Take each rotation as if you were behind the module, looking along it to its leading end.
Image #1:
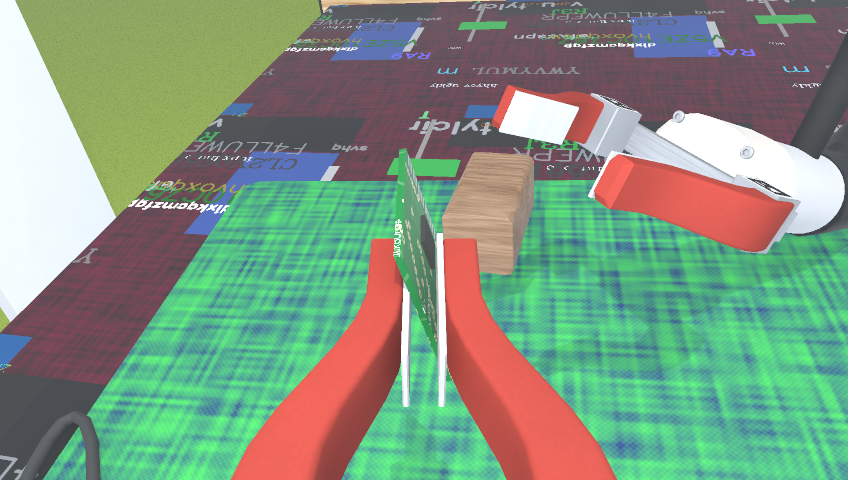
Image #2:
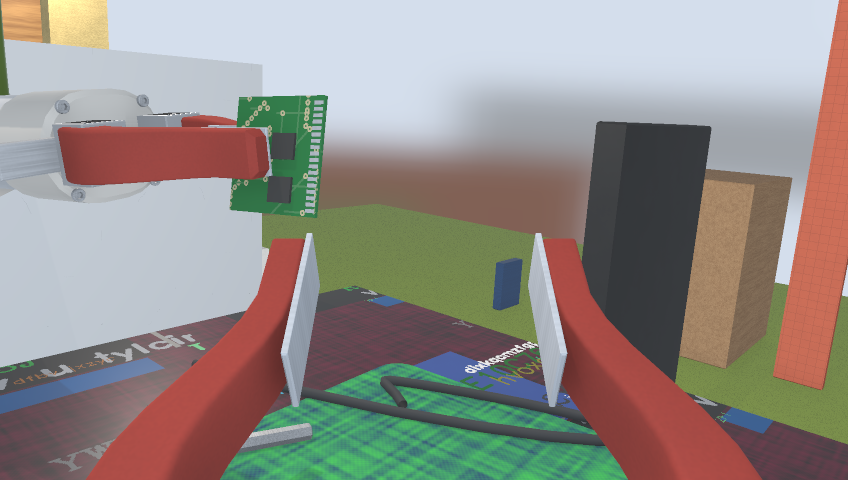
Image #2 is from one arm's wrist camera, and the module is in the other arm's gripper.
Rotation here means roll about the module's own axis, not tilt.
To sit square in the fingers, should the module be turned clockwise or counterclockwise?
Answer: clockwise
